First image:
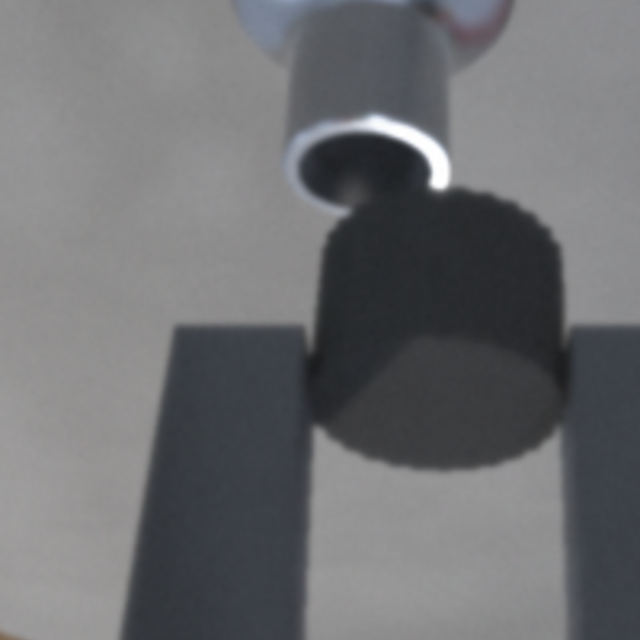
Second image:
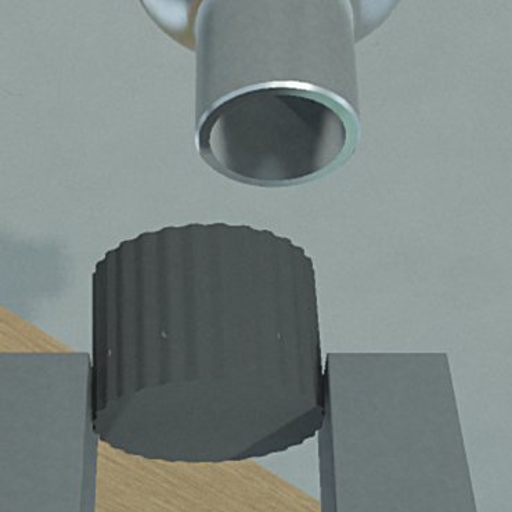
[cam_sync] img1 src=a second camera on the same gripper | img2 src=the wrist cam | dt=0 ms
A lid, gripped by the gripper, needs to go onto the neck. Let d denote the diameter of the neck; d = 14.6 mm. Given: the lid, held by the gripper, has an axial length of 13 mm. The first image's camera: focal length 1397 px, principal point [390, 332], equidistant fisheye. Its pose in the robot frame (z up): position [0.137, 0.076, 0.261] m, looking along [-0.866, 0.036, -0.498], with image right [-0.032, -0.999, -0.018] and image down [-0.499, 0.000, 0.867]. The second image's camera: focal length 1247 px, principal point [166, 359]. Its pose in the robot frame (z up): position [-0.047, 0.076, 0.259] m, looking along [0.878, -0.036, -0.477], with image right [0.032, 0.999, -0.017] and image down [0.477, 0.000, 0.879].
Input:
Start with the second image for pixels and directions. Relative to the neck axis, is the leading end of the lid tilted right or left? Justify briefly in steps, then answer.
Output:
Leading end at [203, 278]
10 mm back along its center line: [207, 385]
If it were straight, that would be at [202, 381]
The difference has a component of 4.2 px right
At about 12.08 px/mm, that's 4.2 / 12.08 = 0.3 mm
Its rear end leans asin(0.3 / 10) = 2° that way, so its leading end points left
Answer: left
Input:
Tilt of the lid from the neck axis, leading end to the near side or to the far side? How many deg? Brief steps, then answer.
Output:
Leading end at [203, 278]
10 mm back along its center line: [207, 385]
If it were straight, that would be at [202, 381]
The difference has a component of 4.6 px to the far side
At about 5.58 px/mm, that's 4.6 / 5.58 = 0.8 mm
Its rear end leans asin(0.8 / 10) = 5° that way, so its leading end points to the near side
Answer: near side, 5°
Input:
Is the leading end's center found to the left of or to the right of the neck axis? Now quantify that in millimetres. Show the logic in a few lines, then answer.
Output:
Leading end at [203, 278], neck at [277, 139]
Gap along the axis ≈ 11.9 mm
Pushed straight on, it lands at [203, 167]
Its miss has a component of 74.6 px left
Scale that way ≈ 11.21 px/mm
Offset = 74.6 / 11.21 = 6.7 mm
Answer: left, 6.7 mm
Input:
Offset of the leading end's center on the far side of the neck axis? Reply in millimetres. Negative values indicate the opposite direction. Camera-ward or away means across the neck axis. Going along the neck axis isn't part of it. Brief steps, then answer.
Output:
The second image: leading end at [203, 278], neck at [277, 139]
The first image: leading end at [442, 263], neck at [366, 172]
Let g be the gap along the axis, d the offset away from the second image's camera, and s the offset to the right in the second image
s ≈ -6.7 mm
In the second image it looks 11.5 mm out along the axis: 0.78 g + 0.62 d + 0.02 s = 11.5
In the first image it looks 7.0 mm out along the axis: 0.8 g - 0.59 d + 0.06 s = 7.0
Solving: g = 12.0 mm, d = 3.7 mm
Answer: 3.7
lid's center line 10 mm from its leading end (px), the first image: [437, 369]
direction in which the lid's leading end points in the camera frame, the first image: [0.06, -0.82, 0.56]
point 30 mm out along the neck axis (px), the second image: [287, 451]
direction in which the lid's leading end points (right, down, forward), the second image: [-0.02, -0.91, 0.41]
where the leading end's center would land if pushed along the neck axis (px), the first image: [442, 144]
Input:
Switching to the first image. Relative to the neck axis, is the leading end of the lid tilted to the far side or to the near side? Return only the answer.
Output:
far side
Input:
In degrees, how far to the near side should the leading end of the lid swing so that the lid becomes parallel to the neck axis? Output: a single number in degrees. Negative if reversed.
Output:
5
